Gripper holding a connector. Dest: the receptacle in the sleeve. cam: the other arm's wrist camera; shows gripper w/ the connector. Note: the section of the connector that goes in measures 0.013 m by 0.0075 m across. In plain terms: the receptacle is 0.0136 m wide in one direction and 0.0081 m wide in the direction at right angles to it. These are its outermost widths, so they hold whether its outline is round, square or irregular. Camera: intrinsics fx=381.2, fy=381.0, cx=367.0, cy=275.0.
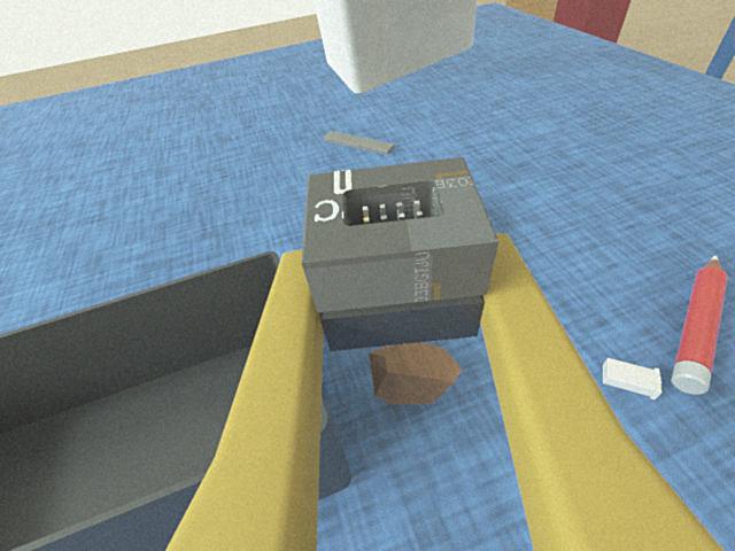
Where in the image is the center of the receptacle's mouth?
(391,202)
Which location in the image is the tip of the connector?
(398,55)
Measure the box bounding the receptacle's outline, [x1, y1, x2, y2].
[342, 179, 445, 226]
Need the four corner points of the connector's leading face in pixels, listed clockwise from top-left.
(325,62), (434,19), (475,48), (356,98)
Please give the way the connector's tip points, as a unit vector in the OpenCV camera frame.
[0.13, 0.52, 0.84]
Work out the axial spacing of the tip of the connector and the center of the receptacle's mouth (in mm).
19
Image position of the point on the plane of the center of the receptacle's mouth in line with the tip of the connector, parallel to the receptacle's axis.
(403,205)
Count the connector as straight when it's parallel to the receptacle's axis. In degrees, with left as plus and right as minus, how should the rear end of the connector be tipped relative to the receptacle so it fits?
-1.9°
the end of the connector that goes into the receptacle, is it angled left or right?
right
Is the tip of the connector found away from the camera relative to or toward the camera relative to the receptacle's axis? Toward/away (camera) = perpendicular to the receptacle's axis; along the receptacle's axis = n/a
toward
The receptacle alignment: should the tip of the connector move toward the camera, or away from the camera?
away
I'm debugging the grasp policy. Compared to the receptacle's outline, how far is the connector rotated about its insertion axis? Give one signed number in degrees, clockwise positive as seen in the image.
-21.8°
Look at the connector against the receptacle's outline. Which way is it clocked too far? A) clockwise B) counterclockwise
B
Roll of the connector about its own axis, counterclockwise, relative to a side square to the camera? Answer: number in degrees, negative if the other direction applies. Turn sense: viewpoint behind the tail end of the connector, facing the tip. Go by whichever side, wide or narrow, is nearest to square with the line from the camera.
26.8
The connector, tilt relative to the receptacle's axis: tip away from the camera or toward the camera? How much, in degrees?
9.3° away
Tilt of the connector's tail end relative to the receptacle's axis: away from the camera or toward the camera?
toward
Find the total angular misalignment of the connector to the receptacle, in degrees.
9.5
